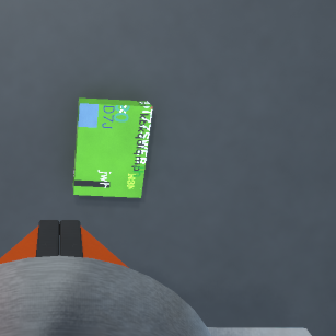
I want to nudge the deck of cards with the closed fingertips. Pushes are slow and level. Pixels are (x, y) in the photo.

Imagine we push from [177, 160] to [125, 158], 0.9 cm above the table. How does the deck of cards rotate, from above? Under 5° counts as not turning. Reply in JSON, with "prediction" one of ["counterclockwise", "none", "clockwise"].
{"prediction": "clockwise"}
